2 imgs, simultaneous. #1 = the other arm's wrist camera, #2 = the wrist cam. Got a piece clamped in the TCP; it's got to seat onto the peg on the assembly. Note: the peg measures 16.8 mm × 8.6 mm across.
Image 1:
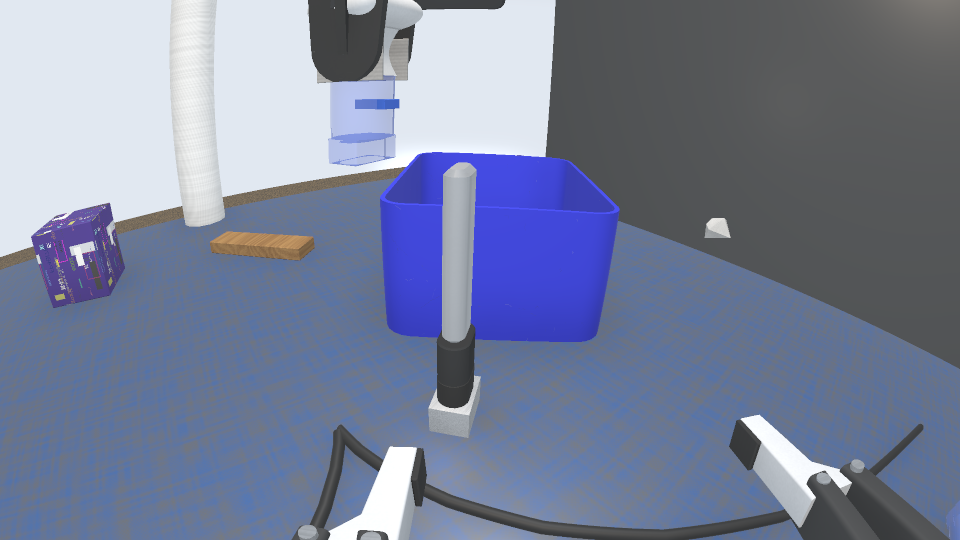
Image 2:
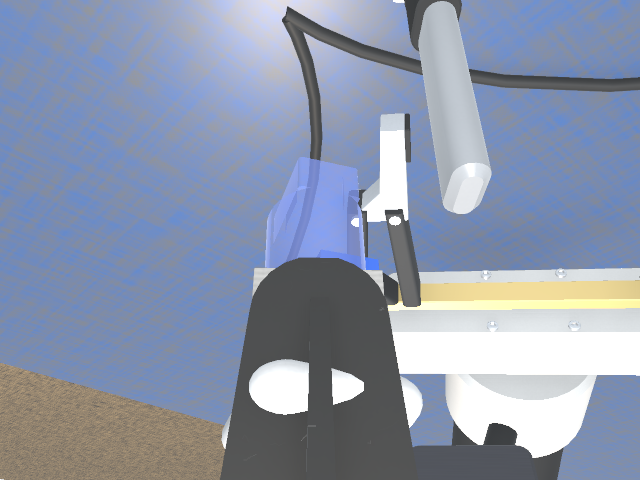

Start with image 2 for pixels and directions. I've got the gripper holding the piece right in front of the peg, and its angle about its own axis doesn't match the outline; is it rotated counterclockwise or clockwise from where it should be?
It's rotated 15° clockwise from where it should be.
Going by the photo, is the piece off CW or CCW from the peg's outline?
It's off 15° CW.
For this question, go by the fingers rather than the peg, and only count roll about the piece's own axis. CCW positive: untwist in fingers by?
+15°
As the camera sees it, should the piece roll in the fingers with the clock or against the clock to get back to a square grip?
against the clock
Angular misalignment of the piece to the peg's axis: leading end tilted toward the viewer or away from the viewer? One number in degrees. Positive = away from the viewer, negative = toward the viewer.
1
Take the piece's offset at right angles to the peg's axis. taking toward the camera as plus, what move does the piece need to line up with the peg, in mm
-6.3 mm
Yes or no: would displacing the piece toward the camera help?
No
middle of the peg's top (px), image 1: x=460, y=165
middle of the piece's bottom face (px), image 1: x=362, y=160
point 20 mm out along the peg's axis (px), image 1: x=462, y=102
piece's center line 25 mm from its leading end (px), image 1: x=363, y=85
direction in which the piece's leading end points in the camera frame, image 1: [-0.06, 0.91, 0.41]
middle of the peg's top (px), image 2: x=467, y=196
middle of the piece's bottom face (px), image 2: x=313, y=193
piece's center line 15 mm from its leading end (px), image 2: x=314, y=250
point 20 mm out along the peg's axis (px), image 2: x=482, y=273
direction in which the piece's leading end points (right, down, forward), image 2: [-0.01, -0.80, 0.60]
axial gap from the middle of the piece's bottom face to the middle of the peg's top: 0.4 mm
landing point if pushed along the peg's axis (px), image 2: x=314, y=192
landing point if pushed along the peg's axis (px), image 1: x=363, y=161
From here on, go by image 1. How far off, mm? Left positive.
31.6 mm
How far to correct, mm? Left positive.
-31.6 mm
